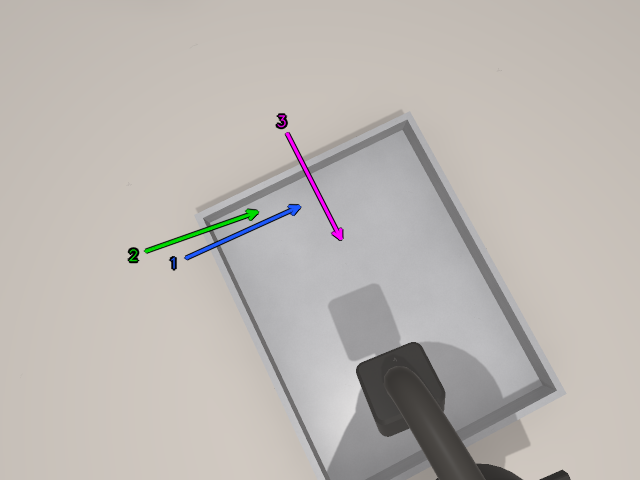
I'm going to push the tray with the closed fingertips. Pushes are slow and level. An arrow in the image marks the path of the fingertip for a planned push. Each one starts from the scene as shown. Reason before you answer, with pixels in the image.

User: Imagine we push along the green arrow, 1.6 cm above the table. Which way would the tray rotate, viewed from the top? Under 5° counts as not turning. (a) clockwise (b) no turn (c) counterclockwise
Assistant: Center of mass: (372, 301)
Path: (146, 251) to (256, 212)
Looking along the push, its line passes 7.5 cm left of the center of mass.
Pushing on the left turns it clockwise.
Answer: a

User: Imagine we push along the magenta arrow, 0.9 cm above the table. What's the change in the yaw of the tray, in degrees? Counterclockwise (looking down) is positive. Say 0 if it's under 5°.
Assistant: Center of mass: (372, 301)
Path: (287, 133) to (340, 238)
The line of the push goes through the center of mass.
That leaves almost no lever to turn it.
Answer: 0
